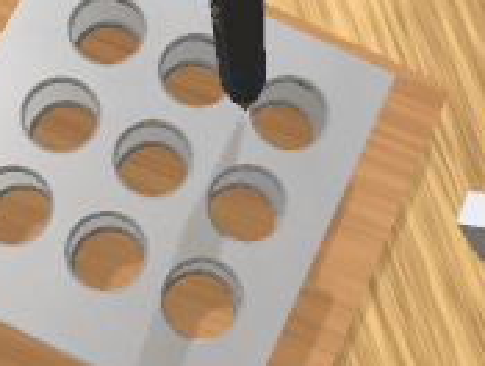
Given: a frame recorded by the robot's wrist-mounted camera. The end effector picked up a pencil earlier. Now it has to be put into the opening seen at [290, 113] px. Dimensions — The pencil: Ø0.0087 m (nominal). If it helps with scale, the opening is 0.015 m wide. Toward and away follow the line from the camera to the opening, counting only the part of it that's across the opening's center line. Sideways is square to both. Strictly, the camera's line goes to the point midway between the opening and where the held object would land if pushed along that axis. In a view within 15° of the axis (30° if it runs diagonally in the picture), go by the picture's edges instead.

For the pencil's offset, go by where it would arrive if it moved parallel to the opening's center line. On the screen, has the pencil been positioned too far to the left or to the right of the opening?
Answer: It has been positioned too far to the left.
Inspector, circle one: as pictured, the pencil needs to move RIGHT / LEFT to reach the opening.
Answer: Right
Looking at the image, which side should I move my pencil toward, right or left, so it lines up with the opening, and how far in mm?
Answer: Right, 8.9 mm
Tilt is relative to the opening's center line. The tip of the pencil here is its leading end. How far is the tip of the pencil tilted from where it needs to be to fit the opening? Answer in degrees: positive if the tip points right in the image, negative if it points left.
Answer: +6.6°
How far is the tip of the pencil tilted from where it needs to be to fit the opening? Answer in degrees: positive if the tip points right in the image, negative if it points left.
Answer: +6.6°
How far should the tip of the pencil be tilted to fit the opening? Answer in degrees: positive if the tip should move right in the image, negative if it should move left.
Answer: -6.6°
